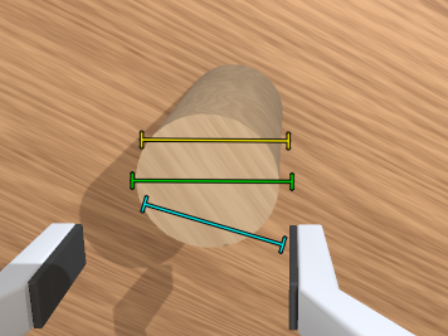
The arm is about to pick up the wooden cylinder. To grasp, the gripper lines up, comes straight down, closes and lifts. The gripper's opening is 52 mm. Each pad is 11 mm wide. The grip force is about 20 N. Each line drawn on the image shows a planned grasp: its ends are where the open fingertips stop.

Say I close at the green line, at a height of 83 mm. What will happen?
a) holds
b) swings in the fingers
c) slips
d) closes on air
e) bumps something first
a
